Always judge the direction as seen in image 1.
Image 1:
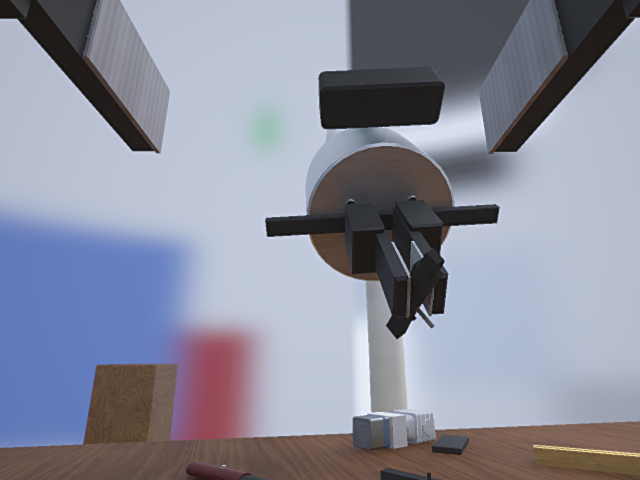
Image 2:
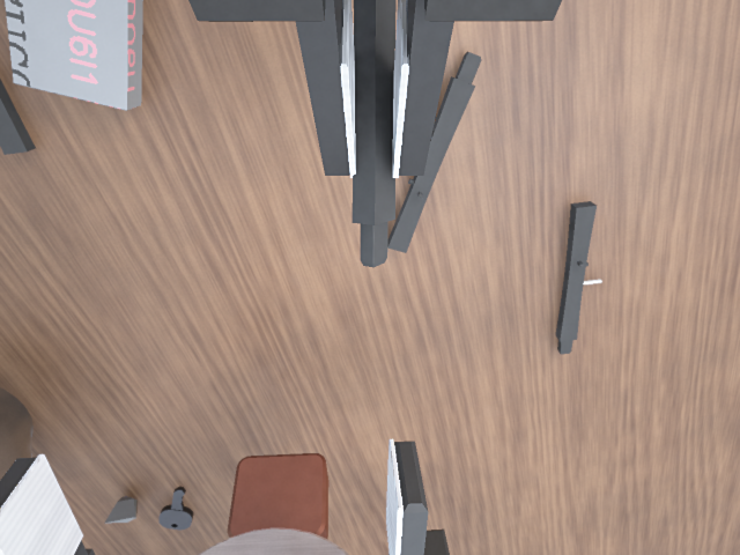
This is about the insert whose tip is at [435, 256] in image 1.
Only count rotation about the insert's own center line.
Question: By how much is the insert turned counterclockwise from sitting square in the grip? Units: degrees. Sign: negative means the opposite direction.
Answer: 31.5
